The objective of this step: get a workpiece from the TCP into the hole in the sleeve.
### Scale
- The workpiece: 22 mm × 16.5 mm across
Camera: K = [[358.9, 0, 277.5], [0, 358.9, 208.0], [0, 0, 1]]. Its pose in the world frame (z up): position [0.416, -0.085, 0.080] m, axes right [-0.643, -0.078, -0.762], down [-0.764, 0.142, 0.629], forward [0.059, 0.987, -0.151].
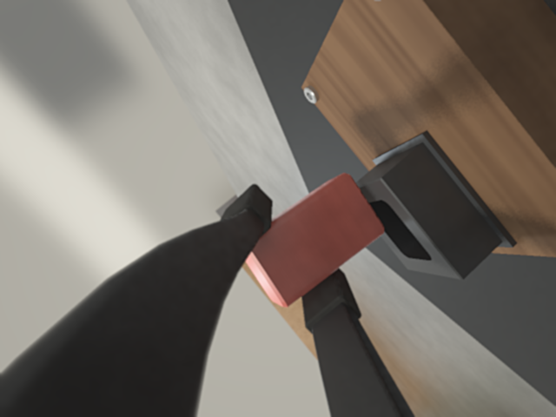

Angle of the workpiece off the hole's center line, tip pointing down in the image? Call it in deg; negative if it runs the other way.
4

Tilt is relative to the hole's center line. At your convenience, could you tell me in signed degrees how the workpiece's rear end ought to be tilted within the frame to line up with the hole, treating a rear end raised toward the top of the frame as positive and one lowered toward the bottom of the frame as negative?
-4°

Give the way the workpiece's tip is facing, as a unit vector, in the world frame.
[-0.09, 0.13, -0.99]

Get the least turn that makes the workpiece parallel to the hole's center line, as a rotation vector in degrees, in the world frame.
[-8, -5, 0]

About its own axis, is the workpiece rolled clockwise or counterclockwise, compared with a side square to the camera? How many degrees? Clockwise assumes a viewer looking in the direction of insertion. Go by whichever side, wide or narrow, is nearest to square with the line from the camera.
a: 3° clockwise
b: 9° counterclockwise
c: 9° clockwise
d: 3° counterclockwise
c

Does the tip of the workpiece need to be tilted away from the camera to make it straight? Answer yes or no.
no

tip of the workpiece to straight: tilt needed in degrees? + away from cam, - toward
-8°

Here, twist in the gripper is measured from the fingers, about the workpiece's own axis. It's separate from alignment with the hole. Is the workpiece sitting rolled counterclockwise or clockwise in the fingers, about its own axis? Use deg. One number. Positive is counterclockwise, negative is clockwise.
6

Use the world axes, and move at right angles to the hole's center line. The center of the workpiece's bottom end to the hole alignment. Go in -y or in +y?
-y

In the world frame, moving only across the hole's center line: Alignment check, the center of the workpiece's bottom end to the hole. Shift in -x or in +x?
-x

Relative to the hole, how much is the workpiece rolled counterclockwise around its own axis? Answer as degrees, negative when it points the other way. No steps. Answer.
-2

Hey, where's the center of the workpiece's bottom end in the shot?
(356, 204)

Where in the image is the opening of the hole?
(395, 230)

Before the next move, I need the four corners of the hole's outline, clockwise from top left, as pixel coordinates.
(361, 204), (384, 198), (435, 261), (405, 257)

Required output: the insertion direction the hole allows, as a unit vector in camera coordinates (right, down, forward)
[0.76, -0.63, 0.15]

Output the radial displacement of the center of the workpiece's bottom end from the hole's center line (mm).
14
